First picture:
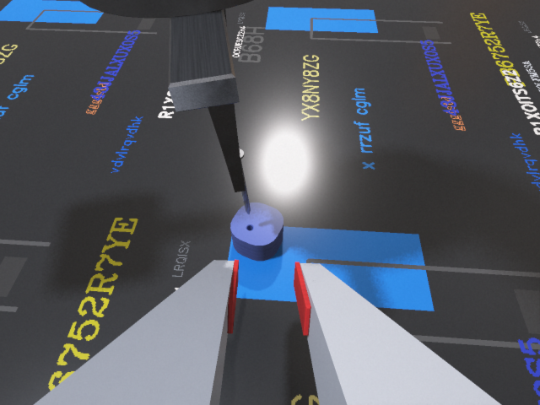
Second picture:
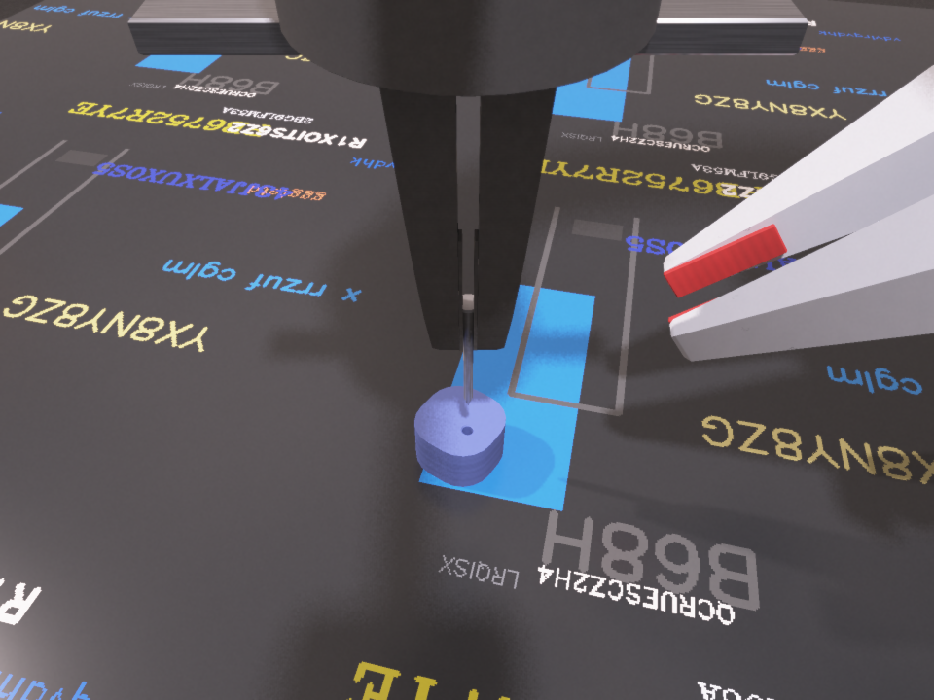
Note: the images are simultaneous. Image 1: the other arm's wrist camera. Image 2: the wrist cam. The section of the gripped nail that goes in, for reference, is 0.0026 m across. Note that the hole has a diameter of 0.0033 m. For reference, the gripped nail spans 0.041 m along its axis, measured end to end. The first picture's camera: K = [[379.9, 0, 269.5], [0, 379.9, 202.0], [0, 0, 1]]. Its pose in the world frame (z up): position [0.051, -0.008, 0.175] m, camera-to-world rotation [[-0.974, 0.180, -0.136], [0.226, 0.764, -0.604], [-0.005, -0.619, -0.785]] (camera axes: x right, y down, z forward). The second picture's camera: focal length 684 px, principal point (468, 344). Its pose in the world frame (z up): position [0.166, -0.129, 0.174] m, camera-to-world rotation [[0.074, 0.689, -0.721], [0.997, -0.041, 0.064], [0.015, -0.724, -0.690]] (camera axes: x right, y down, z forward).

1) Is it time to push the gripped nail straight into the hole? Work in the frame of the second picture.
Not yet. Swing the gripped nail's rear end 4 degrees away from the viewer, pivoting on its tip. Then slide it straight in.
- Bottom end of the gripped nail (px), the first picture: (248, 214)
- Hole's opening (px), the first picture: (250, 227)
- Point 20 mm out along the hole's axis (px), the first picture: (248, 203)
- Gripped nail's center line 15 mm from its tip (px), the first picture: (245, 194)
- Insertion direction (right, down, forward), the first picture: [0.00, 0.62, 0.79]
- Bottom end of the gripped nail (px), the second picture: (468, 404)
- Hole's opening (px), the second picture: (467, 429)
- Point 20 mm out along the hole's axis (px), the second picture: (468, 383)
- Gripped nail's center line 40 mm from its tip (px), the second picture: (468, 305)
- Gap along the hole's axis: 11 mm
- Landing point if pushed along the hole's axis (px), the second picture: (467, 429)
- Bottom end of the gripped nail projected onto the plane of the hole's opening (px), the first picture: (249, 227)
